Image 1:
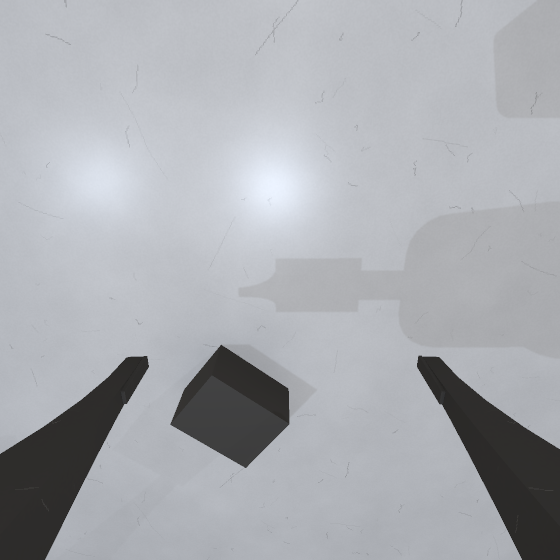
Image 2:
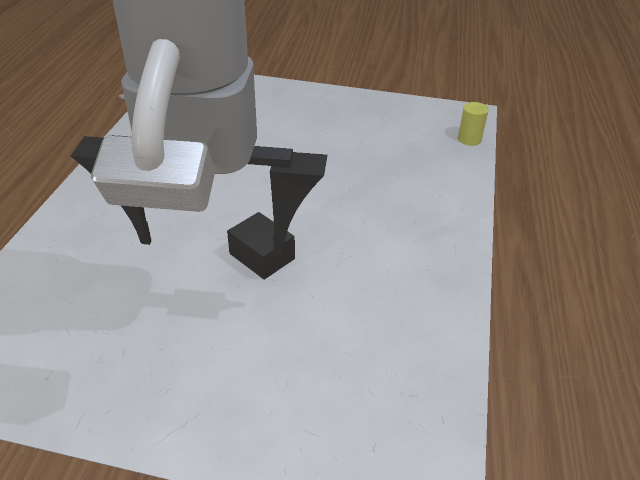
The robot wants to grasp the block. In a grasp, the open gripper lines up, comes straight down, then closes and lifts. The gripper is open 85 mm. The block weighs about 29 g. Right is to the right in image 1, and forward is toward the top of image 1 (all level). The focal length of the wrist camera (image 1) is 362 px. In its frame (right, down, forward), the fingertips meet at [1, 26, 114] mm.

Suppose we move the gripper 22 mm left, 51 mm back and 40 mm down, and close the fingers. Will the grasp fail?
No
